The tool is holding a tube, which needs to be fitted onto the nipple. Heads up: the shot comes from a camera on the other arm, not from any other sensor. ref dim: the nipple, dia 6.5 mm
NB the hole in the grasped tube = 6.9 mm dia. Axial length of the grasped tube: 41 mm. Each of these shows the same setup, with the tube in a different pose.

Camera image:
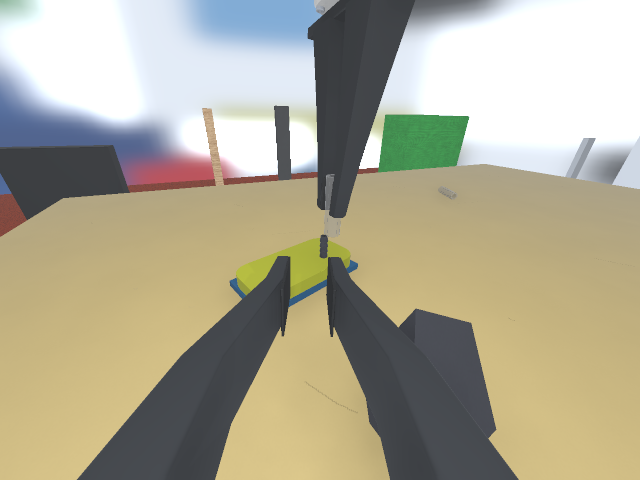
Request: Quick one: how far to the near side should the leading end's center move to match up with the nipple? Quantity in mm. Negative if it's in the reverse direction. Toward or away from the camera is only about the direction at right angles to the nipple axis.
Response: -5.8
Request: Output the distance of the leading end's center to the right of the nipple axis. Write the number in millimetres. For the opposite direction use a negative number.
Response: 5.6
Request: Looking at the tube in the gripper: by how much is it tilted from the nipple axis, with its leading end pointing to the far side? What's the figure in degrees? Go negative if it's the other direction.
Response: 0.8

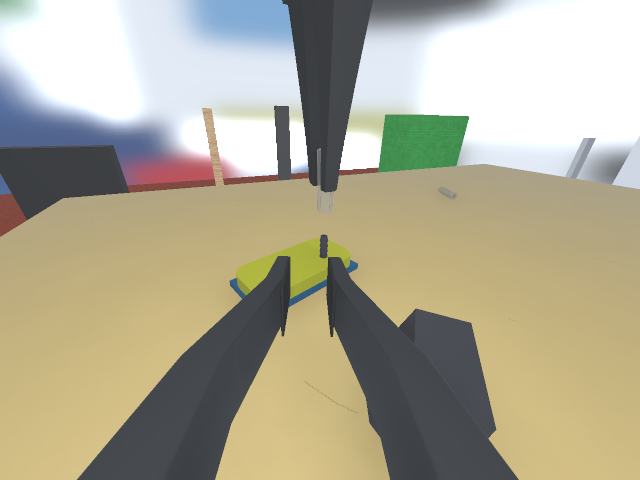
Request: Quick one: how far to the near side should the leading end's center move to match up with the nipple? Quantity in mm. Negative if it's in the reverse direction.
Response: 0.0
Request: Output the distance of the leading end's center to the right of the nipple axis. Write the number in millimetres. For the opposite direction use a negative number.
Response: 0.0
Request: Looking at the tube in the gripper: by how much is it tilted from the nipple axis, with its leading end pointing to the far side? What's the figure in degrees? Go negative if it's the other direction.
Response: 0.0

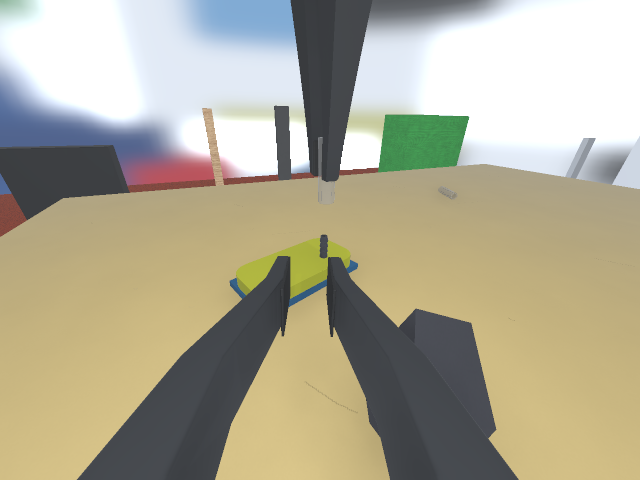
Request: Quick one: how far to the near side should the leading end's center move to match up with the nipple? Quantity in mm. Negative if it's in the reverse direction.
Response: -1.5
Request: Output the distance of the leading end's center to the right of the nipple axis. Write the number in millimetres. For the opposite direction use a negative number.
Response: 0.7
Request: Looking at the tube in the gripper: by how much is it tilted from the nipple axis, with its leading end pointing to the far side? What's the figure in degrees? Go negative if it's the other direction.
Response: -0.3

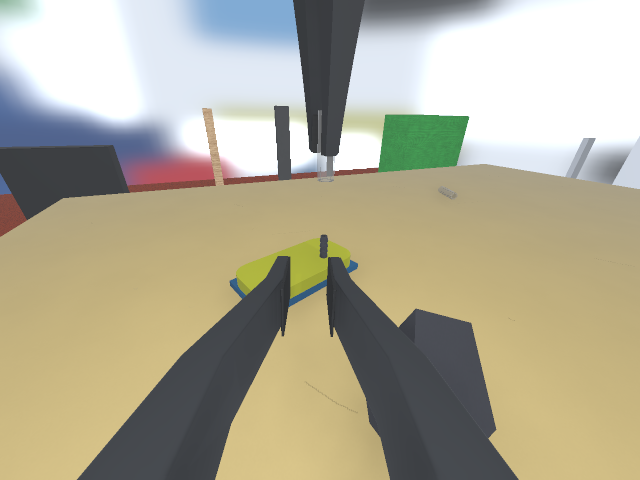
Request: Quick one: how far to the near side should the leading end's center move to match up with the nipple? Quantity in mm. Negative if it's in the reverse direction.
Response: 0.1
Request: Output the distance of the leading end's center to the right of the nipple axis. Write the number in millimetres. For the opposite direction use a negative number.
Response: 0.0
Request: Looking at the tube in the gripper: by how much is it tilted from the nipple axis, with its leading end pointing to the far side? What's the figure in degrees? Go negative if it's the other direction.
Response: 0.0

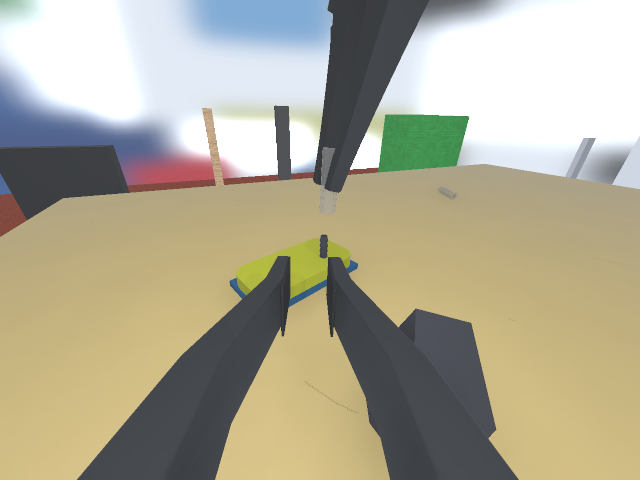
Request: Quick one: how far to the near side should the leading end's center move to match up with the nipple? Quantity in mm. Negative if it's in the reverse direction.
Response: -5.0
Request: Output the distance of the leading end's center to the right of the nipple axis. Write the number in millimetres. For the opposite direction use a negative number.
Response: 1.8
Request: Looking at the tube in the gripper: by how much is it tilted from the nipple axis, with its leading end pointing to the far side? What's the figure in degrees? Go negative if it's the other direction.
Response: -2.9

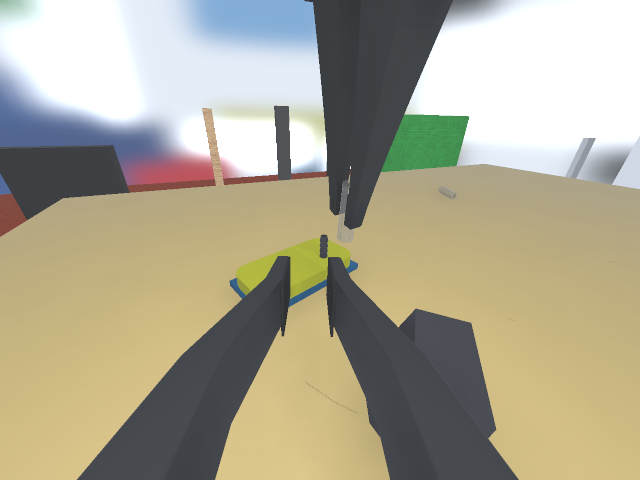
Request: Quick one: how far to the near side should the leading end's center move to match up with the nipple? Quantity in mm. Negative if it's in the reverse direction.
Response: -9.8
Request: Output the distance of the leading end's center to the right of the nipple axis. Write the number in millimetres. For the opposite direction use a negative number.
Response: 15.1
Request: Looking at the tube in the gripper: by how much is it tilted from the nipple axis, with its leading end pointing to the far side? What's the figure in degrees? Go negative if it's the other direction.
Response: 12.0

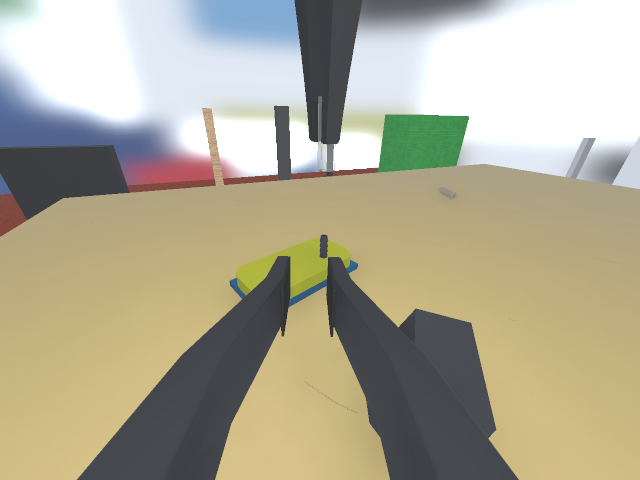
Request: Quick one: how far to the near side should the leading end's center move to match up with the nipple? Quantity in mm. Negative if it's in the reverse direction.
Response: -1.5
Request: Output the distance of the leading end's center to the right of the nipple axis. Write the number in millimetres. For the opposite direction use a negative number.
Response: 0.1
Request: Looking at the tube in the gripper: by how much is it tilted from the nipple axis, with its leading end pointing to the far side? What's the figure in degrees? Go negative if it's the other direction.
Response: 0.0

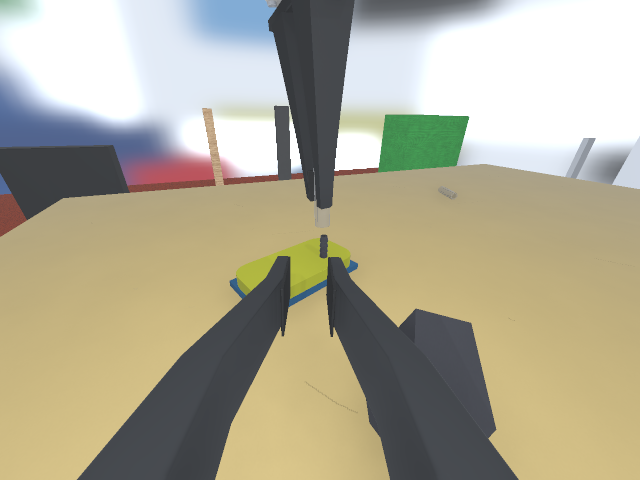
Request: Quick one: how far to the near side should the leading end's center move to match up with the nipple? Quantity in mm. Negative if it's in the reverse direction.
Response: 2.5
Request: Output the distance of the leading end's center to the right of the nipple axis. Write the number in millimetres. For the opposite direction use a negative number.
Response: -1.4
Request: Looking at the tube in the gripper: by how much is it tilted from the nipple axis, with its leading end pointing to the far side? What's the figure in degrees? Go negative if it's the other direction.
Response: -2.2
